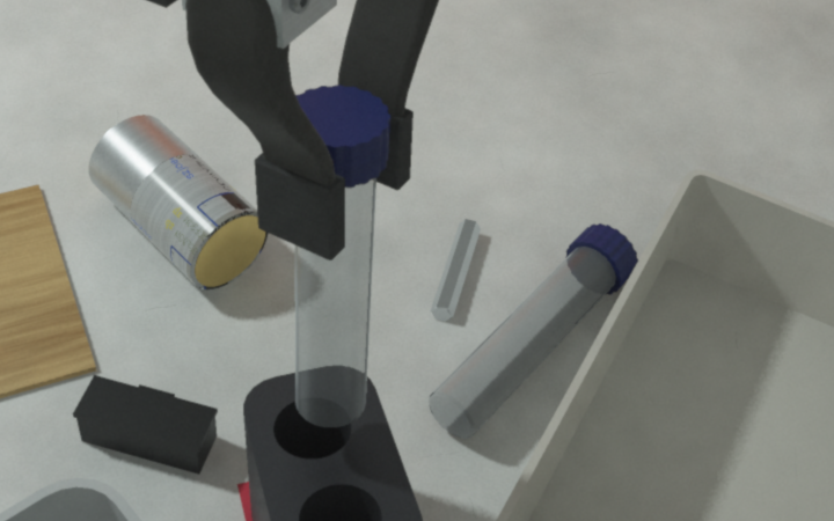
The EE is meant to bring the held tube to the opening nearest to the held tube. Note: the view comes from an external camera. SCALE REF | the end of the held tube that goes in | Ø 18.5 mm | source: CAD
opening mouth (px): [312, 427]
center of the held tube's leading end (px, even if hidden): [330, 402]
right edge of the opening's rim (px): [351, 426]
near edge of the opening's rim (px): [312, 459]
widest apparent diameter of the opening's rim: 78 px
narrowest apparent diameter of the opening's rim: 61 px
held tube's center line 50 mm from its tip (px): [333, 262]
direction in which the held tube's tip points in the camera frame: [-0.06, 0.77, 0.63]
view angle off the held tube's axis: 41 degrees
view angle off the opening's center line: 39 degrees
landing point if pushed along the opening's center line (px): [331, 436]
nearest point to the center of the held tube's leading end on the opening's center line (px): [311, 393]
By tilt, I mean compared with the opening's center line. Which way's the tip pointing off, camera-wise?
Toward the camera.
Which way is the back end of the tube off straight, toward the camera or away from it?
Away from the camera, by 2°.
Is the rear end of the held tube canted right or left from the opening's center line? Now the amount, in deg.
right, 1 degree
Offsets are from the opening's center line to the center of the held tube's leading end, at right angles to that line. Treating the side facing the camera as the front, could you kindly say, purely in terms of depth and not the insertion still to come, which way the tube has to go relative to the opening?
Toward the back
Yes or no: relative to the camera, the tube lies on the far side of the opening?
No
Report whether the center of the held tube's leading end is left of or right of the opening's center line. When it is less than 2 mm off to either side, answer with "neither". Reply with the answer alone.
right
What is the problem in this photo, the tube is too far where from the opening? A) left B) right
B
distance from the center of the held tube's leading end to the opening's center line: 5.9 mm
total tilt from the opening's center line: 2 degrees
